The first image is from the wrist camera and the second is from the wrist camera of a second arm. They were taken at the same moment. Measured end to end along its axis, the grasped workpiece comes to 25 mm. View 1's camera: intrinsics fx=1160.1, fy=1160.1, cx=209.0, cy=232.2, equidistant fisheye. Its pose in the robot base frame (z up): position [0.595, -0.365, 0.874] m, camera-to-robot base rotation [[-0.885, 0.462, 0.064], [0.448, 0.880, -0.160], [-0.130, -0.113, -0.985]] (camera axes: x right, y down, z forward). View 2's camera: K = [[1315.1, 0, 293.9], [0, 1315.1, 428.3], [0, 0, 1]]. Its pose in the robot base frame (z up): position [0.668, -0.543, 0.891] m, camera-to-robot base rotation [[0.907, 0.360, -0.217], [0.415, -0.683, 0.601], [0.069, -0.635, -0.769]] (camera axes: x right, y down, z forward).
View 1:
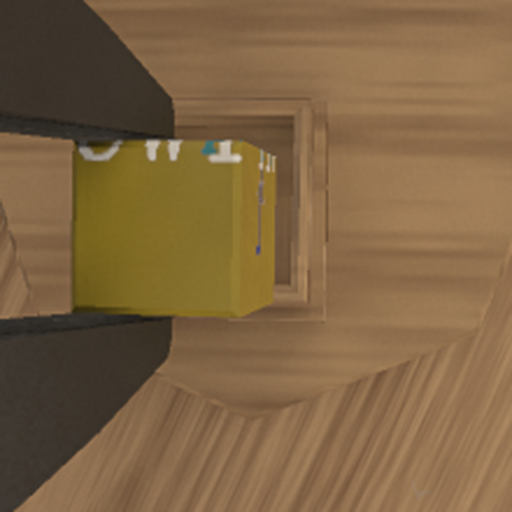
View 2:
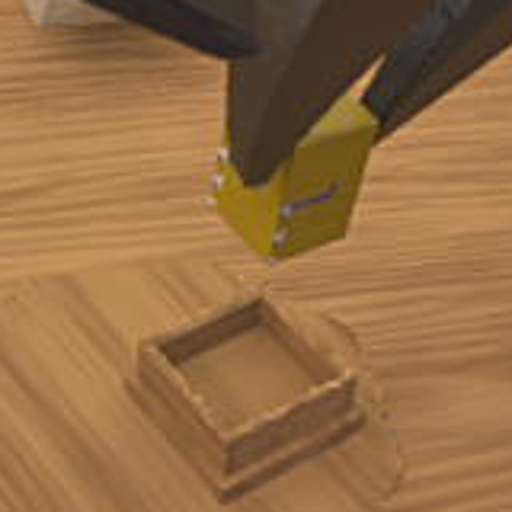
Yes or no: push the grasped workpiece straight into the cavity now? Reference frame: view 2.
No. Tilt the grasped workpiece's top 7° to the left, pivoting on its tip. Move the grasped workpiece 4 mm to the left and 7 mm toward the viewer. Then guide it straight in.
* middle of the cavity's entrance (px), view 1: [206, 197]
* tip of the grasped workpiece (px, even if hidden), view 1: [204, 228]
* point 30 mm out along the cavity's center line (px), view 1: [171, 159]
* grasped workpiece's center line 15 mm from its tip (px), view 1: [176, 228]
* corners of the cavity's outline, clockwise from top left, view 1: [125, 113], [293, 113], [289, 285], [118, 281]
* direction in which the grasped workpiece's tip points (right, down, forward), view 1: [0.19, 0.00, 0.98]
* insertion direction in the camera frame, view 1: [0.13, 0.11, 0.98]
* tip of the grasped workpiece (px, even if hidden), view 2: [276, 224]
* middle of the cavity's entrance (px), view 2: [247, 357]
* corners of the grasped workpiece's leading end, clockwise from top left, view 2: [214, 209], [285, 185], [338, 239], [266, 265]
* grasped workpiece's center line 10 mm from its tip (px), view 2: [287, 178]
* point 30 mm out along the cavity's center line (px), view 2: [254, 233]
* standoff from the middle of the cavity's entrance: 26 mm
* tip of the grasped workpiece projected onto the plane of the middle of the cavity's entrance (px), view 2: [268, 329]
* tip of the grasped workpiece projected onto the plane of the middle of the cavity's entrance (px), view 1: [229, 250]
